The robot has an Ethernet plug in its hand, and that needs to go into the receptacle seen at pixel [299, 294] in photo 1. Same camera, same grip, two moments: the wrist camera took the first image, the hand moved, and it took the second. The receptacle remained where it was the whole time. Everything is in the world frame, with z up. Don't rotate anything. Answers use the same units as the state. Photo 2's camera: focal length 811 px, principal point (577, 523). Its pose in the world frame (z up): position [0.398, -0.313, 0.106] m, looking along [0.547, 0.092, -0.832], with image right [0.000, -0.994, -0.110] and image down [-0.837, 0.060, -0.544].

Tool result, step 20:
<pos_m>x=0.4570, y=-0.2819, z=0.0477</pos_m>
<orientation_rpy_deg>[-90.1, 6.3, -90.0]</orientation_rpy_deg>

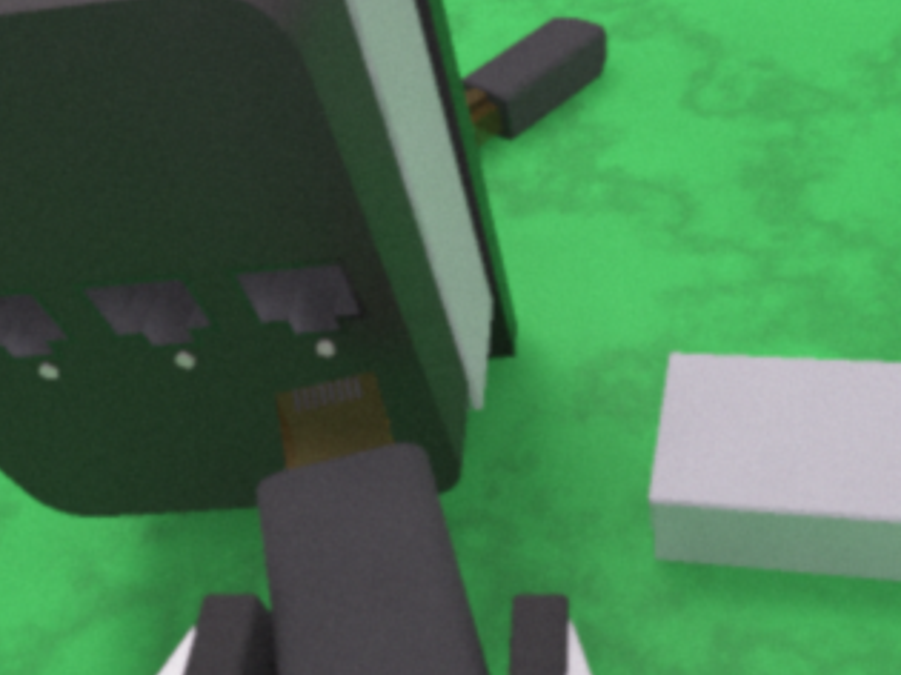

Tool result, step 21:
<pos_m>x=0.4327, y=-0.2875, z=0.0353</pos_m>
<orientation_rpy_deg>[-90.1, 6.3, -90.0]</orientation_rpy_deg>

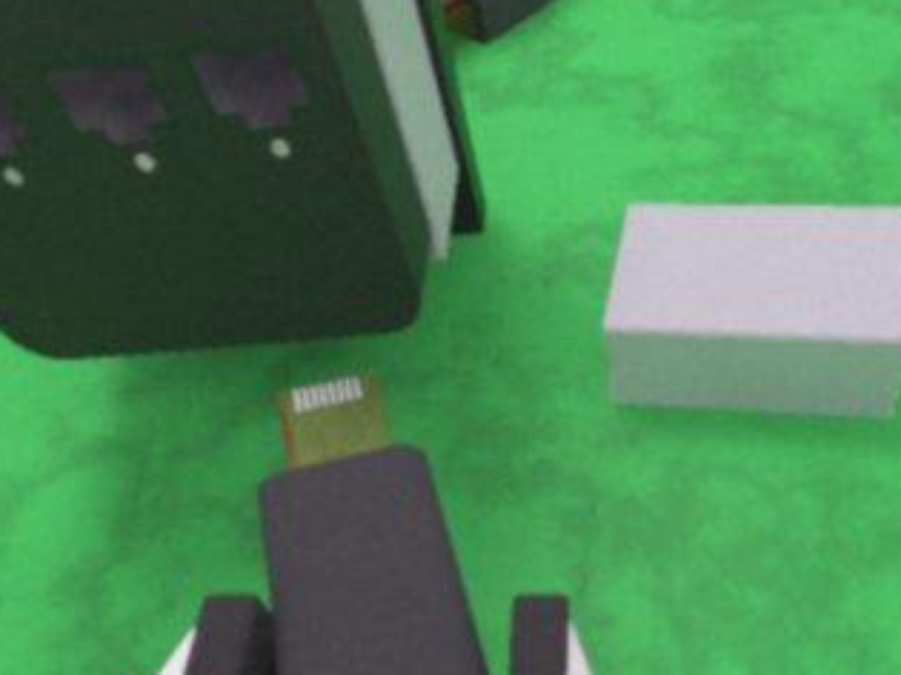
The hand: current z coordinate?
0.0353
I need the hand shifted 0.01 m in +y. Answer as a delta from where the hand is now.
x=0.0000, y=0.0100, z=0.0000
